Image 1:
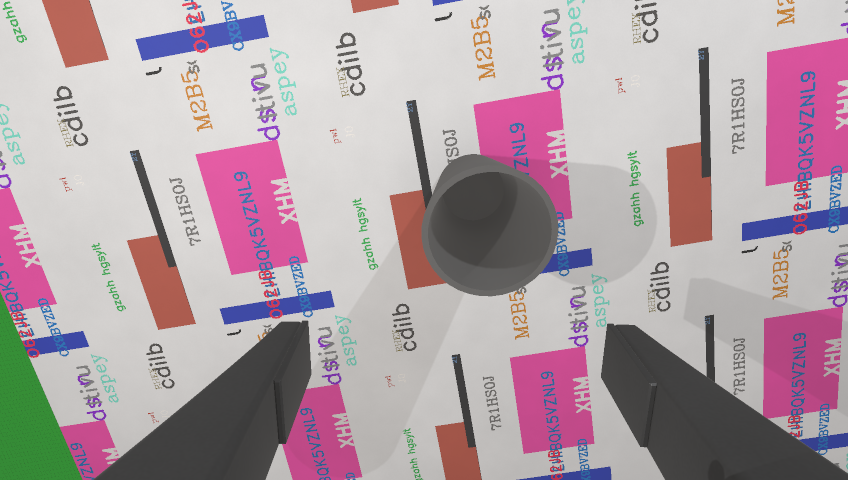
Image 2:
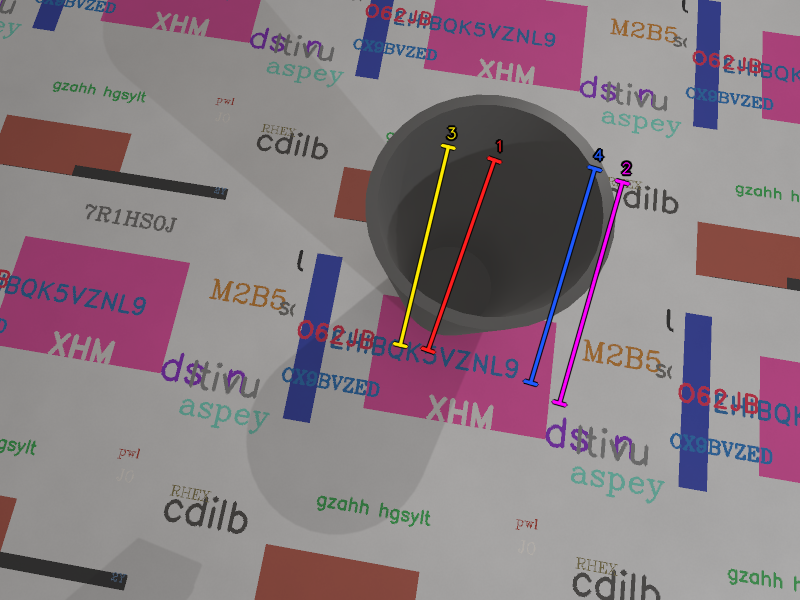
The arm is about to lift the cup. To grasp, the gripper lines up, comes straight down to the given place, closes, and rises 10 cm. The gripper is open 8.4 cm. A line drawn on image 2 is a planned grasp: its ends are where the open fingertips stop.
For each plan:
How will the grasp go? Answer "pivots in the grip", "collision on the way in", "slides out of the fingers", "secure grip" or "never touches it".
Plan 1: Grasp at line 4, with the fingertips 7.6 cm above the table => slides out of the fingers
